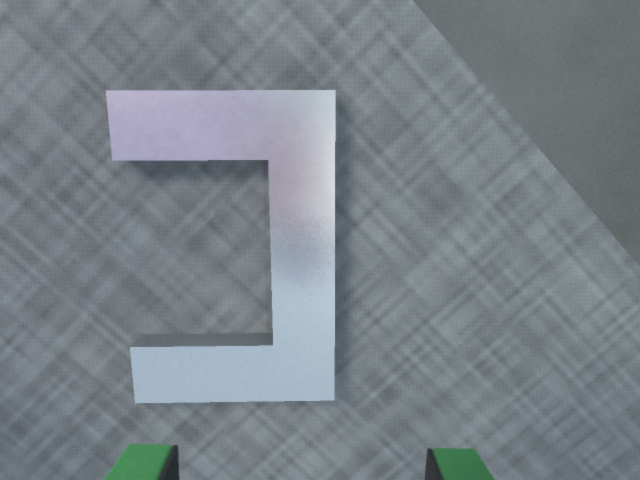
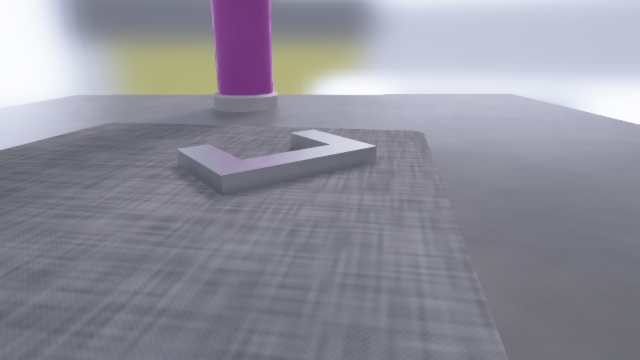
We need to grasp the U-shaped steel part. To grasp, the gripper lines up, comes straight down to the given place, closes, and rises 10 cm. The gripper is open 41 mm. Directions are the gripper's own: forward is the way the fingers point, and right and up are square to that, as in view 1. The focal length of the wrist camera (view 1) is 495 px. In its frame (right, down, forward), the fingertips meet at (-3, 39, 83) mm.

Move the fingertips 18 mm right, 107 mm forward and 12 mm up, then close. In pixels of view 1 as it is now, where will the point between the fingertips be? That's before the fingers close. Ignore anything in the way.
(355, 252)

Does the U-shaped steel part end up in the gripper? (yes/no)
no

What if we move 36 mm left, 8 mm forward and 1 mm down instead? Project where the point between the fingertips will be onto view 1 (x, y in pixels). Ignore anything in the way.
(105, 442)

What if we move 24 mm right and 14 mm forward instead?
(426, 426)

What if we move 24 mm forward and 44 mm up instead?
(309, 195)
